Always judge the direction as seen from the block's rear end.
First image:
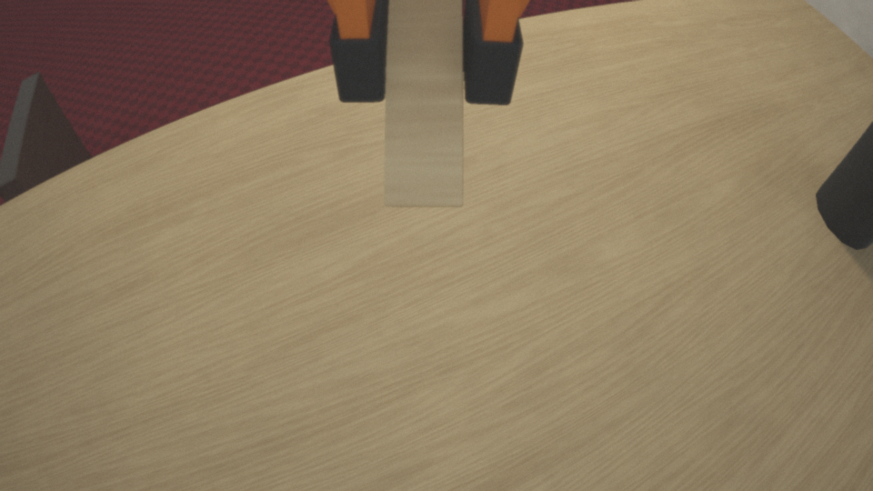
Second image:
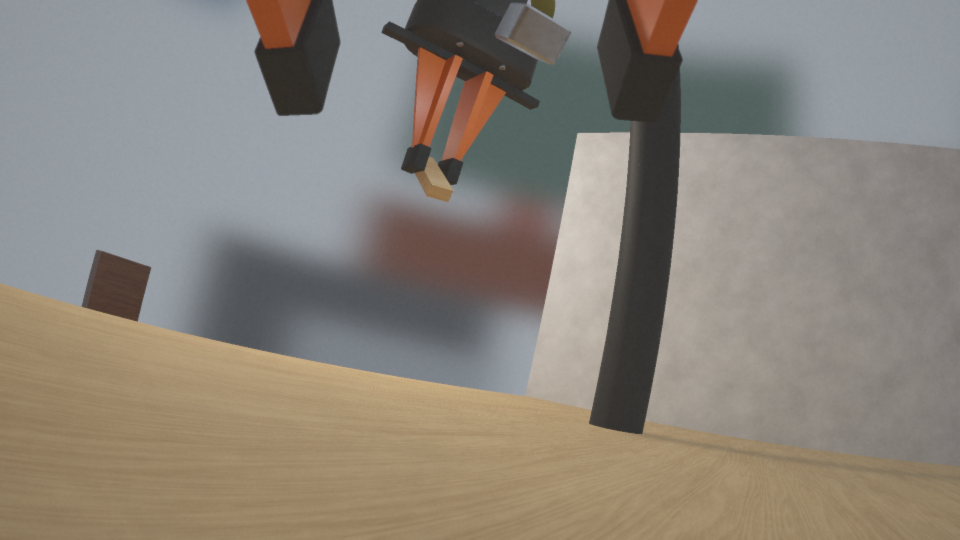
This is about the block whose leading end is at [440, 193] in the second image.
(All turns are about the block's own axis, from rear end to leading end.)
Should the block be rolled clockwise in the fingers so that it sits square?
no
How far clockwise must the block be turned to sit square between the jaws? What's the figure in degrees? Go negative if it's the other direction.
-6
